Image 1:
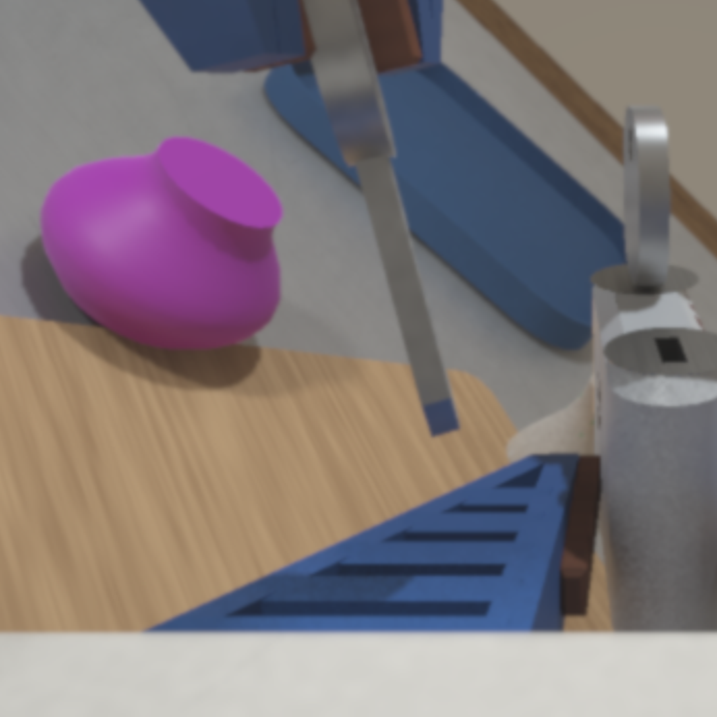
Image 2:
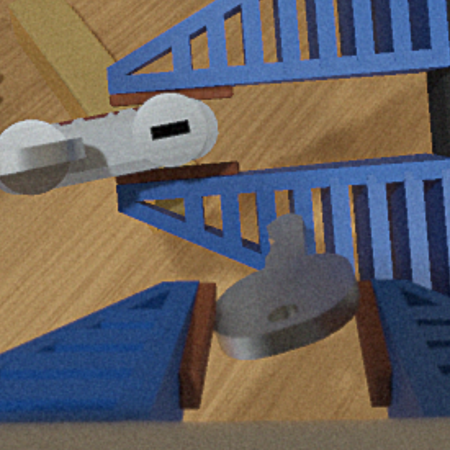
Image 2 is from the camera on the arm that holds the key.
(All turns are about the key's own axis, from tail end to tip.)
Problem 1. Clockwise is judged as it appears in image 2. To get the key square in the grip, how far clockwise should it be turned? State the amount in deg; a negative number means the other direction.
18

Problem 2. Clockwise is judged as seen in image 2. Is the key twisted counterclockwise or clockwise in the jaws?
Counterclockwise

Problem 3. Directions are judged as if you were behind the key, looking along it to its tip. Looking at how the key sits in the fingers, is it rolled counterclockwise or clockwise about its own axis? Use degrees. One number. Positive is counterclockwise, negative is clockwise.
18

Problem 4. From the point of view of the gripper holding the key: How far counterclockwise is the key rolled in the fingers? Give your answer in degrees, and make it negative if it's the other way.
18
